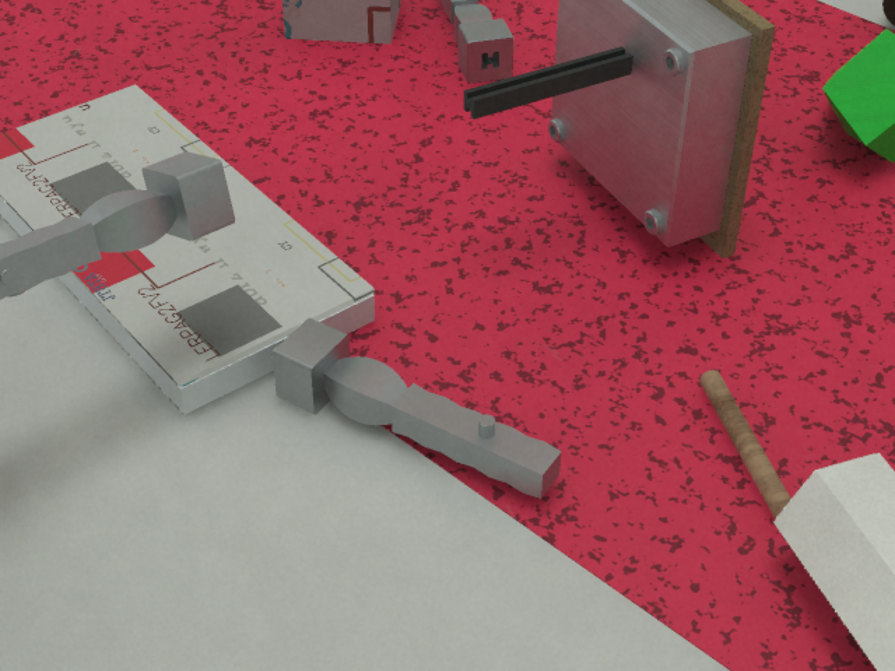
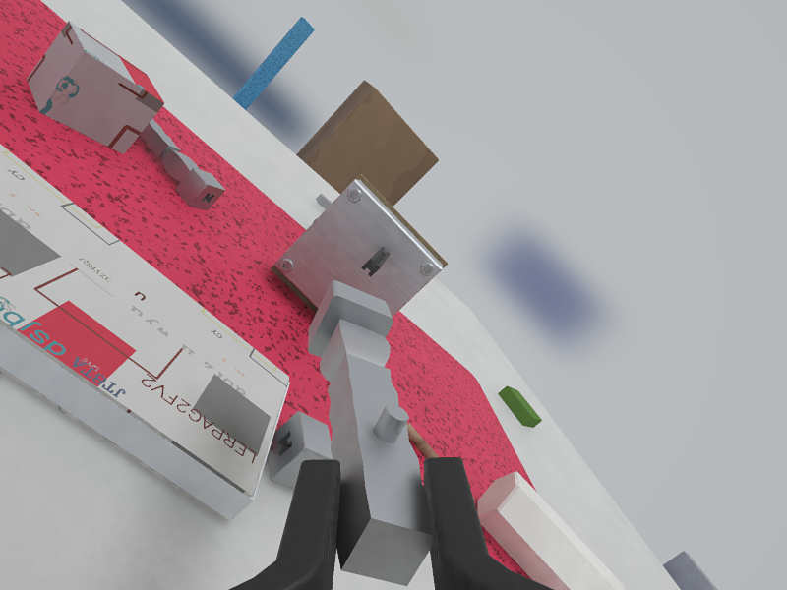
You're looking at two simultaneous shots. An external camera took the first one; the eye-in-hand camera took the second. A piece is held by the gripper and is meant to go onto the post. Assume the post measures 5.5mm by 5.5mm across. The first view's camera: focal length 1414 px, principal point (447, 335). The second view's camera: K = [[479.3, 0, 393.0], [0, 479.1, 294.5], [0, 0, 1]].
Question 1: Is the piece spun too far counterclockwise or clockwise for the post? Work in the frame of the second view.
Counterclockwise
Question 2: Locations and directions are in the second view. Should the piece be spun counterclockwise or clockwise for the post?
Clockwise
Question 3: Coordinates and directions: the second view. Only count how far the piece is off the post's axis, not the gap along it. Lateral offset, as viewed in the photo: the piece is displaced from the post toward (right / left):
Right
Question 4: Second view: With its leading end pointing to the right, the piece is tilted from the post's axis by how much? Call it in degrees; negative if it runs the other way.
-13
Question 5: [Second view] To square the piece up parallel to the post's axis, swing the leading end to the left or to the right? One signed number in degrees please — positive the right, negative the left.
13
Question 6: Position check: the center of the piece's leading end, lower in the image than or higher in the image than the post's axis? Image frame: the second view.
lower
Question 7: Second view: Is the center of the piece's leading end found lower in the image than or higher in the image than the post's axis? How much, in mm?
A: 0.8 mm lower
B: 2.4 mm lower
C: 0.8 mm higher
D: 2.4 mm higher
B
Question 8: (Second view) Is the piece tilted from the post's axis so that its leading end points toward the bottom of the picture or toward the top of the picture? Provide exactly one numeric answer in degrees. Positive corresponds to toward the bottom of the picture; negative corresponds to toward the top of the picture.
-8
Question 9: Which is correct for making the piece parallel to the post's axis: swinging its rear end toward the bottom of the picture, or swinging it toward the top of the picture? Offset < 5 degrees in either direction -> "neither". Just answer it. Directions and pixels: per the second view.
up
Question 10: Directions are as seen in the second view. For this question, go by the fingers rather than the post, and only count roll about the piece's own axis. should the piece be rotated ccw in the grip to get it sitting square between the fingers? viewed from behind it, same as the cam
yes
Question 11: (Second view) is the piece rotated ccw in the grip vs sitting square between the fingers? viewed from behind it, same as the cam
no
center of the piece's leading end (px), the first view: (210, 186)
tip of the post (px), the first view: (468, 104)
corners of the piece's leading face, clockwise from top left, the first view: (184, 150), (221, 159), (237, 223), (200, 212)
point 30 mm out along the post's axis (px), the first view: (360, 135)
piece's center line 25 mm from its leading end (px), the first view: (117, 224)
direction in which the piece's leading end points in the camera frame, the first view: [0.73, -0.39, 0.56]
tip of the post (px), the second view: (370, 267)
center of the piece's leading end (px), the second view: (347, 316)
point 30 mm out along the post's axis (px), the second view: (359, 280)
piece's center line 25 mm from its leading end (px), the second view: (355, 360)
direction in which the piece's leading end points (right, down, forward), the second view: [-0.16, -0.33, 0.93]
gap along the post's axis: 69.9 mm
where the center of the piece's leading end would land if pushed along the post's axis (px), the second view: (377, 273)
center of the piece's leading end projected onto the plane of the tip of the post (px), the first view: (475, 111)
